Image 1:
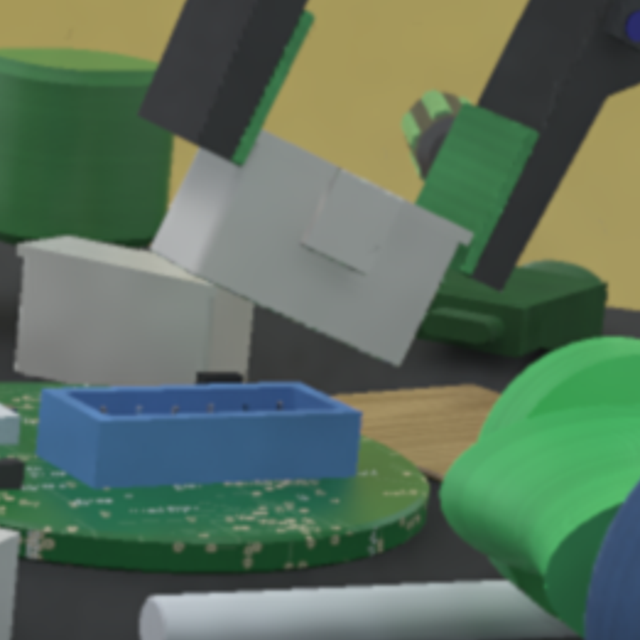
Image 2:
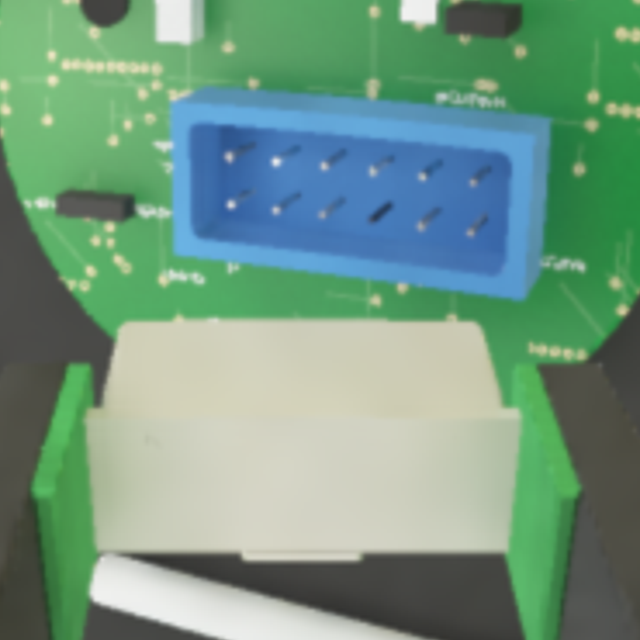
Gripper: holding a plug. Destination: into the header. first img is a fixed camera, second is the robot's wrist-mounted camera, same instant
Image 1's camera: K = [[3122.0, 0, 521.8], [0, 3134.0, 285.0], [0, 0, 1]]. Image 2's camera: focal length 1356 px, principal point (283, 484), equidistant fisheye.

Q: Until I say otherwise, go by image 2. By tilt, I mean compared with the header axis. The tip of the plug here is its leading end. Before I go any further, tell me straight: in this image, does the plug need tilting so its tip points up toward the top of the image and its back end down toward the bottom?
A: No

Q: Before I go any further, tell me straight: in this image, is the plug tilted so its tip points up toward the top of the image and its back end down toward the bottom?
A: Yes

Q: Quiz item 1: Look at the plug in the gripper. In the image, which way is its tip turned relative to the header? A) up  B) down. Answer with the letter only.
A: A

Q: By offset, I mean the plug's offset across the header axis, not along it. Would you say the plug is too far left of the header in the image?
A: No

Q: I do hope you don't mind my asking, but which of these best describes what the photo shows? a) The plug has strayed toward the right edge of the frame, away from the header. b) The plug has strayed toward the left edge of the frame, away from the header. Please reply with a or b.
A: a

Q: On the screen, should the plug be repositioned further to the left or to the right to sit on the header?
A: It should be repositioned further to the left.

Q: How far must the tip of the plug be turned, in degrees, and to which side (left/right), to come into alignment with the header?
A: 21 degrees, right

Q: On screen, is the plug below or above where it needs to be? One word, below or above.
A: below
